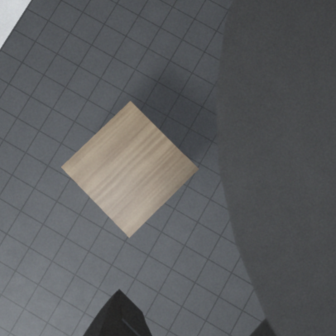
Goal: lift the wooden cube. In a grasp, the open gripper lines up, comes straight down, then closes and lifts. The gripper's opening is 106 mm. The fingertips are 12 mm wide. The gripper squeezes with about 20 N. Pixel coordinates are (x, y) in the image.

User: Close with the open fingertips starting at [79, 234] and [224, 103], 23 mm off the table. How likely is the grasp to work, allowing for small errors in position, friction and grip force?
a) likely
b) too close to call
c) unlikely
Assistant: a
